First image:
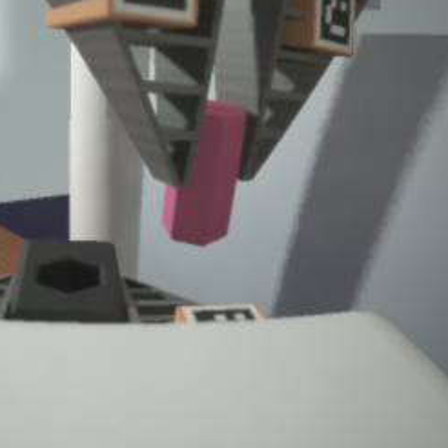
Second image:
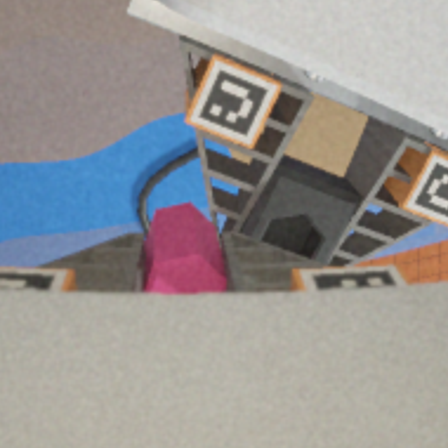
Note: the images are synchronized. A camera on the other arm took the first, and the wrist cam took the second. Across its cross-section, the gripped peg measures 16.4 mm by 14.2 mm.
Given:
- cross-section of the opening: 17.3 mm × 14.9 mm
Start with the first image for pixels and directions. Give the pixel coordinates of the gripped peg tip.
(193, 232)
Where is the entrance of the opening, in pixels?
(69, 272)
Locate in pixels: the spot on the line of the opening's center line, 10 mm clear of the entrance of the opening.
(70, 234)
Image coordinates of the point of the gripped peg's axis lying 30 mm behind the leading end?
(209, 109)
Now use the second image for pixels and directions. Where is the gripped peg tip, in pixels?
(179, 232)
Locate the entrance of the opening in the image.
(290, 244)
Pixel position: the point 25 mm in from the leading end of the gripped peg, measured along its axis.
(183, 280)
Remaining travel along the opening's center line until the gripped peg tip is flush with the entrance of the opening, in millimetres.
9.7 mm
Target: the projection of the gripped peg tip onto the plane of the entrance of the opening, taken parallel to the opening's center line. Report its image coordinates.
(179, 215)
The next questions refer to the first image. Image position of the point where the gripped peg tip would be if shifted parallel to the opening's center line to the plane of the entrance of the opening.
(188, 268)
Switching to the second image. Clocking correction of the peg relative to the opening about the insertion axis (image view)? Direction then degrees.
CW 5 deg
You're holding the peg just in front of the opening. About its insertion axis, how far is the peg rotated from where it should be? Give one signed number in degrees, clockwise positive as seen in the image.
-5°
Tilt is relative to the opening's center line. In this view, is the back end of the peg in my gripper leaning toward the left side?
No
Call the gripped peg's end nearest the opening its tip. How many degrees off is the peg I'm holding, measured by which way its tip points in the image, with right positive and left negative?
-2°
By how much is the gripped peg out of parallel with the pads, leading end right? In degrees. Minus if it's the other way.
-2
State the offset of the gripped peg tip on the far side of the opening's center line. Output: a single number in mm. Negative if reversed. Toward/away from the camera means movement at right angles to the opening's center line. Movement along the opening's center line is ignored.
-15.1
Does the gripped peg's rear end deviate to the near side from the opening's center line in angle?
yes
